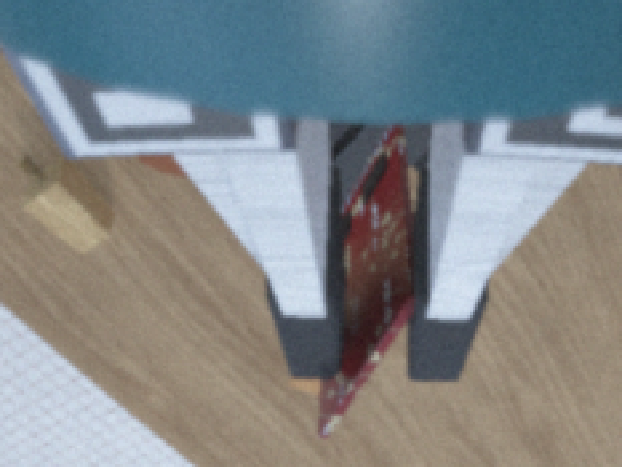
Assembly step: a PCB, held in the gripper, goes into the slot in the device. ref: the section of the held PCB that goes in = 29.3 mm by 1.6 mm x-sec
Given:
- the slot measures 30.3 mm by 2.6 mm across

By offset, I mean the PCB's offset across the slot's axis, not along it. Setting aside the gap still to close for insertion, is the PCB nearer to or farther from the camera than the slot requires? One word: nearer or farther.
farther
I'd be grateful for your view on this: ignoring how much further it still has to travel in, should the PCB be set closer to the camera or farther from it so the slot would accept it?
closer
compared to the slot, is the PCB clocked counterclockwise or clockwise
counterclockwise
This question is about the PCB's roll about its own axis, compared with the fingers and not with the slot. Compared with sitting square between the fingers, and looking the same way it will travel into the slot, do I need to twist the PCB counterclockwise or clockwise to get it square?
counterclockwise
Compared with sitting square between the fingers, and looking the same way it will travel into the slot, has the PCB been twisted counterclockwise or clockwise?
clockwise
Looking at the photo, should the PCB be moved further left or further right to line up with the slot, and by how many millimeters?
Further right, 1.0 mm
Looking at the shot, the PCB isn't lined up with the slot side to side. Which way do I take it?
Right
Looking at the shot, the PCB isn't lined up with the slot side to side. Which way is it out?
Left
